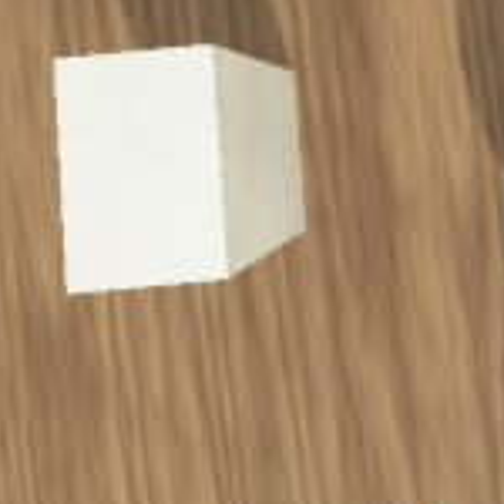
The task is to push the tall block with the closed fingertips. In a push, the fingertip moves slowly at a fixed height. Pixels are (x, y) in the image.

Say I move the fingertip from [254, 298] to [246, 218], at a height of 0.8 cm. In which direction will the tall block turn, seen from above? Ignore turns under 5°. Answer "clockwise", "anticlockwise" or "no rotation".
no rotation

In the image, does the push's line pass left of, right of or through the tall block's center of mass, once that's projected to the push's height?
Through it

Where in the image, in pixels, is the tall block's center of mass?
[203, 160]

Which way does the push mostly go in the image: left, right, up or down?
up
